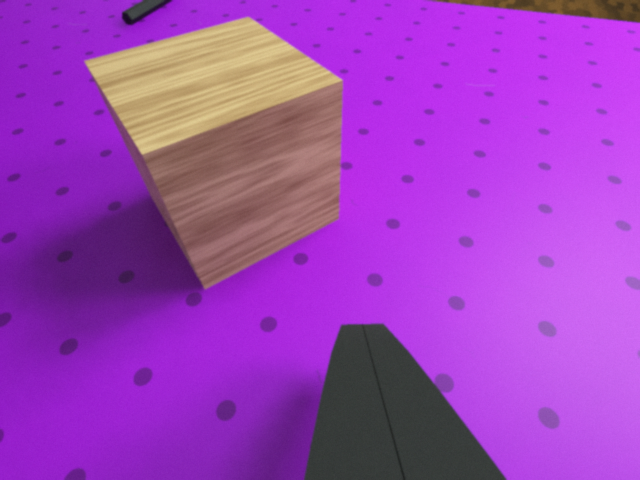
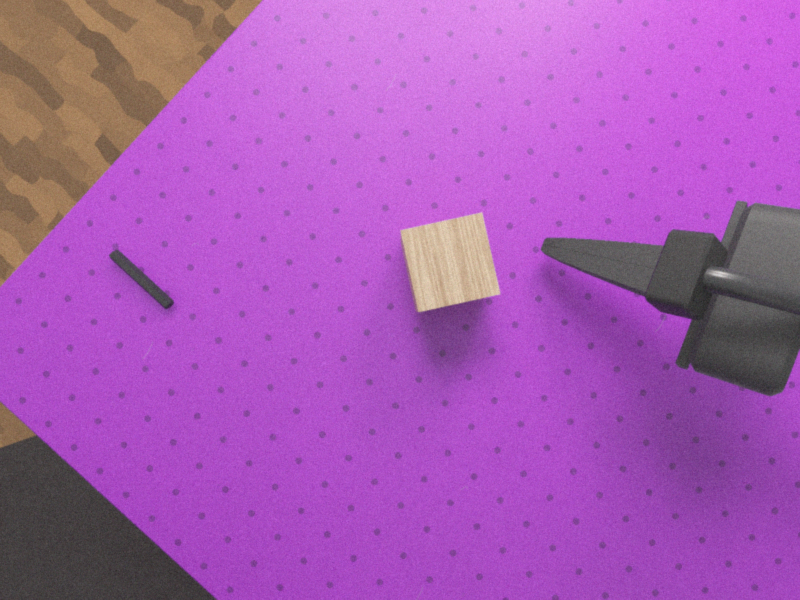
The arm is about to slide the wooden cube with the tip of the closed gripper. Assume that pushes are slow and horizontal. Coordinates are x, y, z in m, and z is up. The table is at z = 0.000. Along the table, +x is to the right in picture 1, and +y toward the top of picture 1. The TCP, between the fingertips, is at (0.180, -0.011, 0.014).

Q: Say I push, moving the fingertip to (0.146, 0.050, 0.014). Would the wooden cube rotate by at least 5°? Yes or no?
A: Yes

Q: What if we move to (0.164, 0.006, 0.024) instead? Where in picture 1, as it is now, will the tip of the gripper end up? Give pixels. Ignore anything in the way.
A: (304, 262)

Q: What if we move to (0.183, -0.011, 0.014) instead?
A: (373, 334)
